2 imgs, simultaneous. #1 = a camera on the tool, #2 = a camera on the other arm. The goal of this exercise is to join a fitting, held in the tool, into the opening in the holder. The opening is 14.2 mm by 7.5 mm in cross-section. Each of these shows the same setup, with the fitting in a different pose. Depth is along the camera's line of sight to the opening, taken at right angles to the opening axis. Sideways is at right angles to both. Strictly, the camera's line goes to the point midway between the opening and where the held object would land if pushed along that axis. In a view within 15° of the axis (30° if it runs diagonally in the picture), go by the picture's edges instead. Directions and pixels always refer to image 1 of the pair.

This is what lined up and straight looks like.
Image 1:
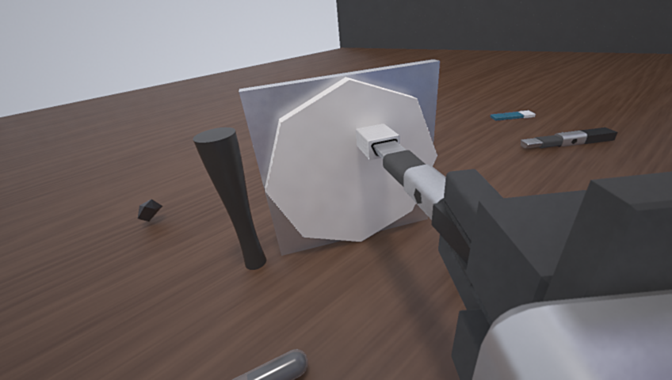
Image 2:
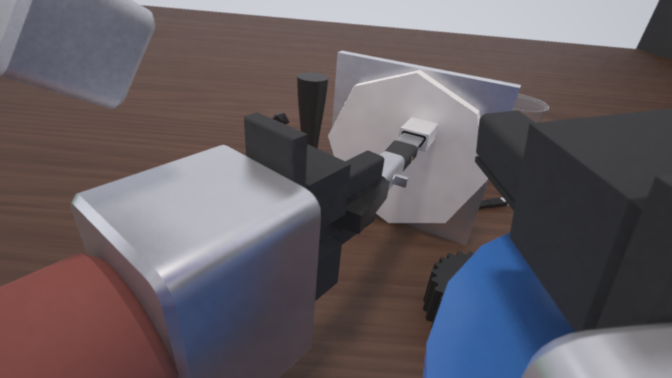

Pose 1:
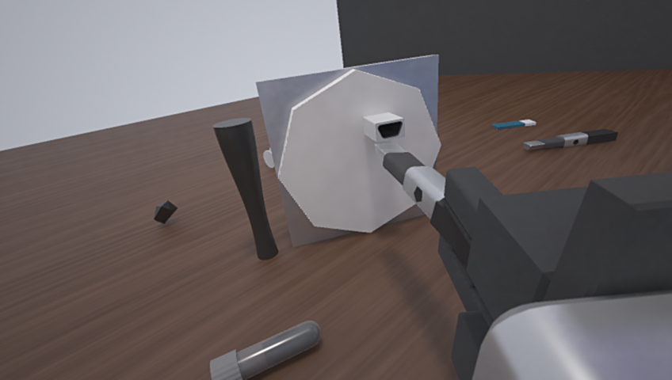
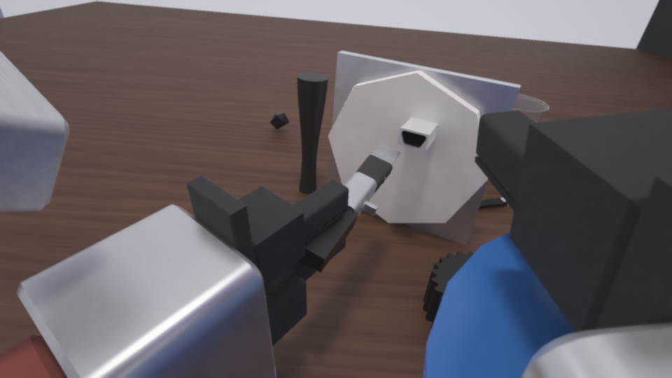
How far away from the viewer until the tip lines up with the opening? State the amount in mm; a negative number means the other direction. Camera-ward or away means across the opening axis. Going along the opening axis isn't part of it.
3.7
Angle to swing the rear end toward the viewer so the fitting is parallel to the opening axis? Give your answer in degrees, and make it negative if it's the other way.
4
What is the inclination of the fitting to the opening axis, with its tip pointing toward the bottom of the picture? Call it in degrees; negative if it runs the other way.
-5

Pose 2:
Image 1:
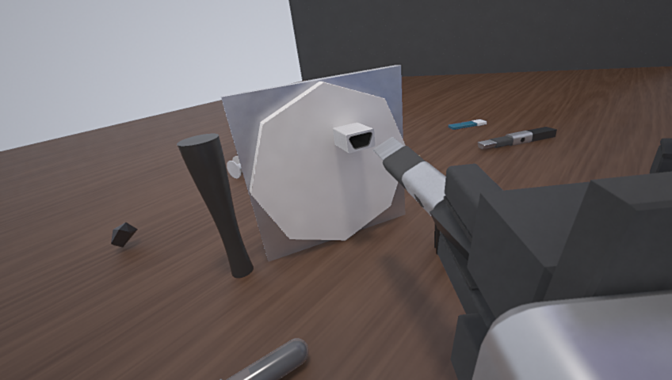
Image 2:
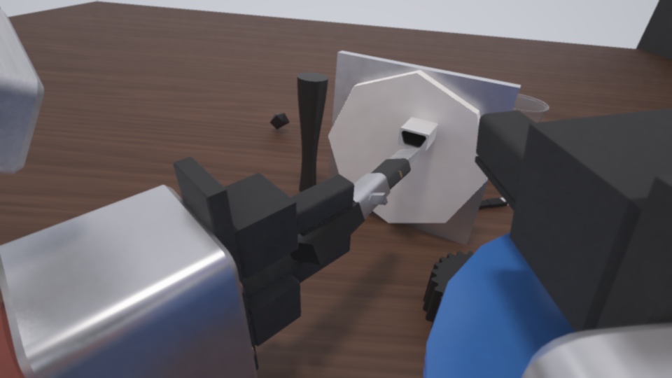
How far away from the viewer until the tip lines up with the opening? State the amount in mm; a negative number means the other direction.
-3.8
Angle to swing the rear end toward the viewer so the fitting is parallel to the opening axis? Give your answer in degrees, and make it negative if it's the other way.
-3
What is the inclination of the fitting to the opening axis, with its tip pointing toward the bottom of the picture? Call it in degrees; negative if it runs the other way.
-9
